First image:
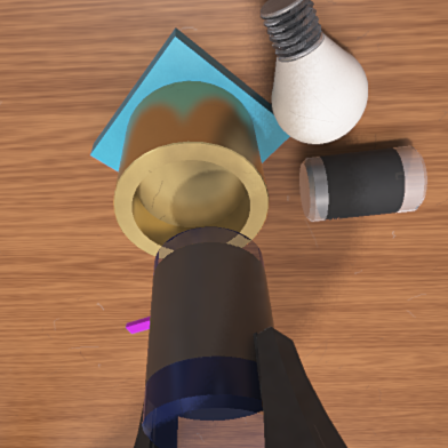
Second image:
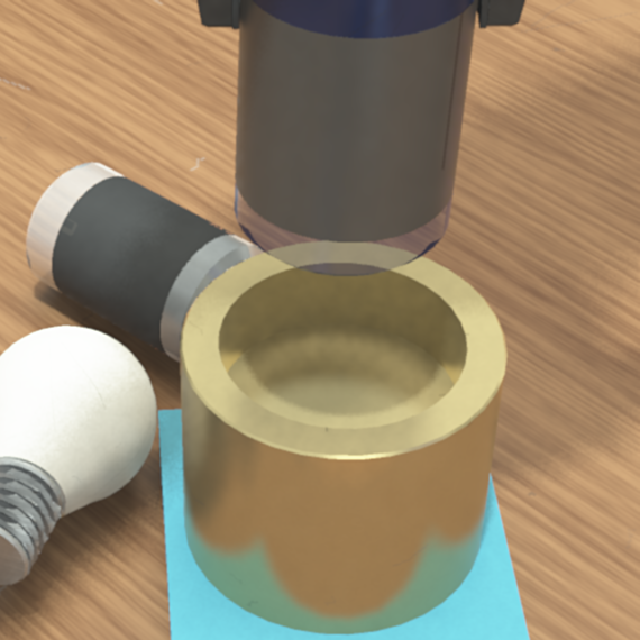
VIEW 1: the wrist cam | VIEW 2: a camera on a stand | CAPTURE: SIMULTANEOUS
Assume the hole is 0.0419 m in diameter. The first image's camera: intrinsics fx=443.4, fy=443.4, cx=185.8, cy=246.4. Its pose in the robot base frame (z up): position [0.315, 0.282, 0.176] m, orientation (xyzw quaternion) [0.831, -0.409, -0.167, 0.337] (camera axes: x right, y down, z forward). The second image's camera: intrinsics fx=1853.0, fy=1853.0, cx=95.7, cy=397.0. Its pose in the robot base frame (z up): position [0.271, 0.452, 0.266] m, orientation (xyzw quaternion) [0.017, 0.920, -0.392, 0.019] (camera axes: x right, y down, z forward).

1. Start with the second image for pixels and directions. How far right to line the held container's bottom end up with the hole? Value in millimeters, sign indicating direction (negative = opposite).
1.4

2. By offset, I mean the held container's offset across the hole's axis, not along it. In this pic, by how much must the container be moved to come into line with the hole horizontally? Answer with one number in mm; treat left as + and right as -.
-1.4 mm

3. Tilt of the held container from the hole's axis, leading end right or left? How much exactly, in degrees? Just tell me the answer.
1.1 degrees left

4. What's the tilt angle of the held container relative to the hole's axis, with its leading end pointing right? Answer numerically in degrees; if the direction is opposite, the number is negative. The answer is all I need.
-1.1

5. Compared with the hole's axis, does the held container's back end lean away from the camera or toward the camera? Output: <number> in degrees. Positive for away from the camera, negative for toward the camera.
1.0

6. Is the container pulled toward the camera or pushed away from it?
pushed
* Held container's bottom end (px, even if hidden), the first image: [208, 261]
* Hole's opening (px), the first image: [191, 210]
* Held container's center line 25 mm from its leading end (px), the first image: [211, 326]
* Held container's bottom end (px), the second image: [340, 216]
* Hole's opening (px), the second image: [342, 341]
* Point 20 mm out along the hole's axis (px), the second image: [347, 249]
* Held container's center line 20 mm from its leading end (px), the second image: [348, 114]
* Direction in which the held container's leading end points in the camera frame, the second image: [0.03, 0.73, 0.68]
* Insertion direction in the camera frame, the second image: [0.05, 0.72, 0.69]
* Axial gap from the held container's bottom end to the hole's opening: 21.7 mm
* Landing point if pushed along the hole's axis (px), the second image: [335, 315]
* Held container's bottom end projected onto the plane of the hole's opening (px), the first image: [206, 218]
